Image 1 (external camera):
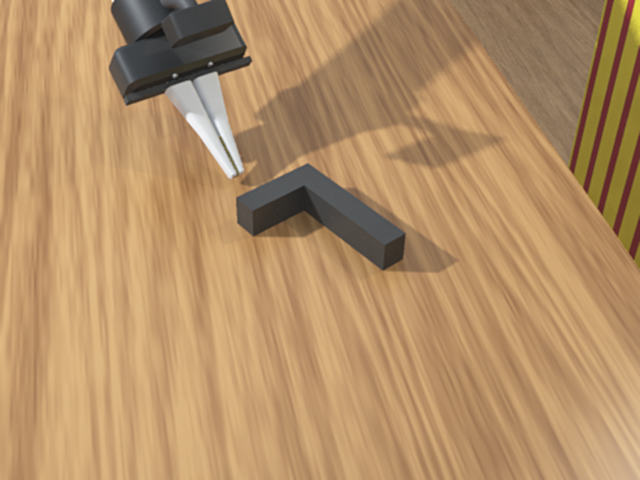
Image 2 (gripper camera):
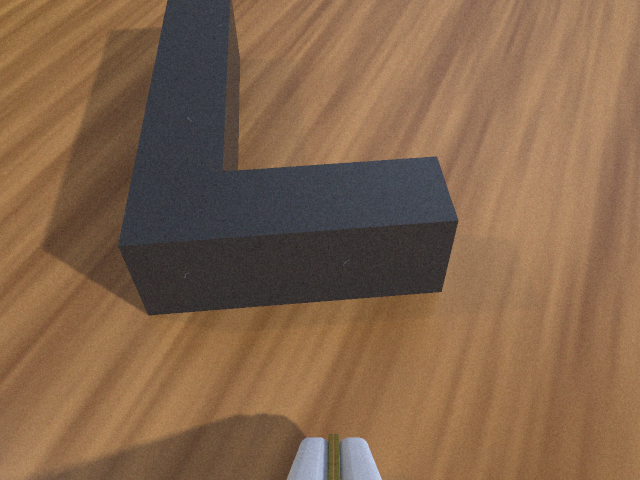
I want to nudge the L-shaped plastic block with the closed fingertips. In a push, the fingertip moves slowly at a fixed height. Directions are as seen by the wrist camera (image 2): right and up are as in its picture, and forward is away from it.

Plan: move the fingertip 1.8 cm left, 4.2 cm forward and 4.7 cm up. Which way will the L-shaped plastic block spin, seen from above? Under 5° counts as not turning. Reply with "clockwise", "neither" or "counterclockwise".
neither
